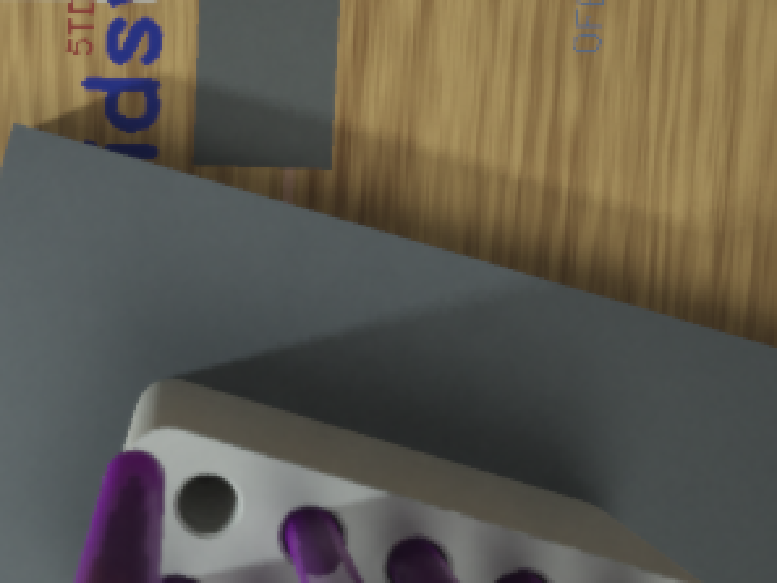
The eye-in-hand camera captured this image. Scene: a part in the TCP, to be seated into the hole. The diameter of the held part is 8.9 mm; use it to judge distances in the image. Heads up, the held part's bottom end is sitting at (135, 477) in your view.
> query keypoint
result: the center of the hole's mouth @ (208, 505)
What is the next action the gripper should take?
Move the part 11.3 mm right and 11.8 mm down in the image. Then push it straight in.
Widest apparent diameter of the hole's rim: 62 px
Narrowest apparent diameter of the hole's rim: 60 px
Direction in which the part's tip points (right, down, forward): [0.06, -0.09, 0.99]
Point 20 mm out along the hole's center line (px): (211, 541)
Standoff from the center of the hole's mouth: 27.9 mm
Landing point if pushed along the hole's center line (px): (142, 436)
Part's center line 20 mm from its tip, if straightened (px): (129, 517)
